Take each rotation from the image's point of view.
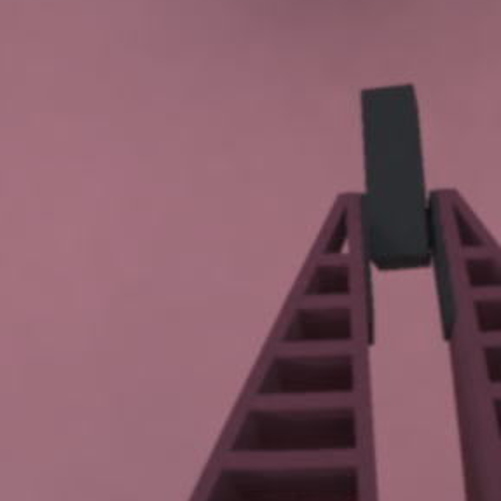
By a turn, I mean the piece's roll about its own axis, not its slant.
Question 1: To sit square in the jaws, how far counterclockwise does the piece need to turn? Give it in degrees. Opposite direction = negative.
-10
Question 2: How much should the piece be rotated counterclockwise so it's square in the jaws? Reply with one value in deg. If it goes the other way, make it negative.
-10
